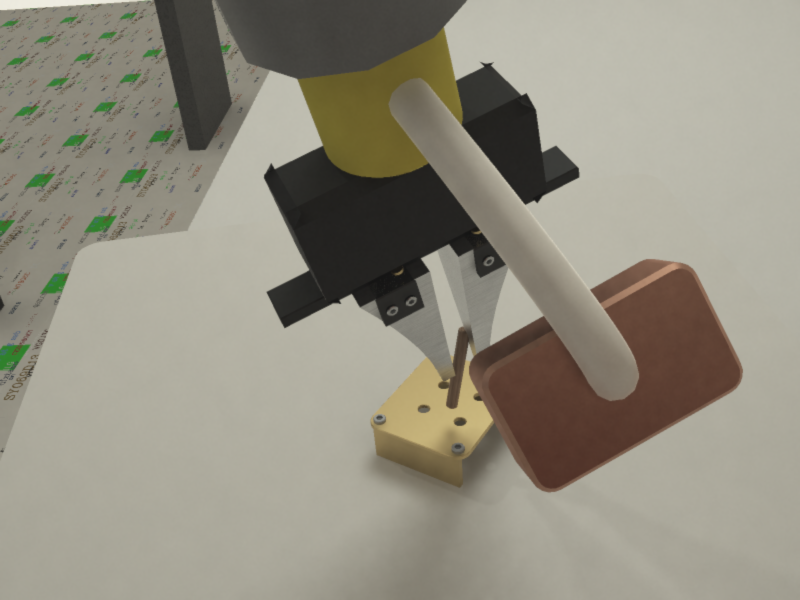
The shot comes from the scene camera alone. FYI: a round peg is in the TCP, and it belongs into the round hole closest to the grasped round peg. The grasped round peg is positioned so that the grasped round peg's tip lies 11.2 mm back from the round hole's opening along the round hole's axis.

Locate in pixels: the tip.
(451, 406)
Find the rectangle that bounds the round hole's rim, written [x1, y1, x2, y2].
[453, 417, 466, 425]
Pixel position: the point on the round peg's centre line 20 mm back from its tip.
(457, 371)
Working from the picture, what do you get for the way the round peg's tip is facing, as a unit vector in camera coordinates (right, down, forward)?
[-0.11, 0.87, 0.48]
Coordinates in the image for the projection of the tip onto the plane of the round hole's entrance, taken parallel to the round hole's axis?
(452, 423)
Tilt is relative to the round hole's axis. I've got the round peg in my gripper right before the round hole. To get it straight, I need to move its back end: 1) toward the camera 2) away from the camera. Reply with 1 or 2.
1
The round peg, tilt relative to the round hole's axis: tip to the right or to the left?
left
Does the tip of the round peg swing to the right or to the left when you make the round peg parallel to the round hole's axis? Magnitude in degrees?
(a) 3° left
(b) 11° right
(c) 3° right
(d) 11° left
b
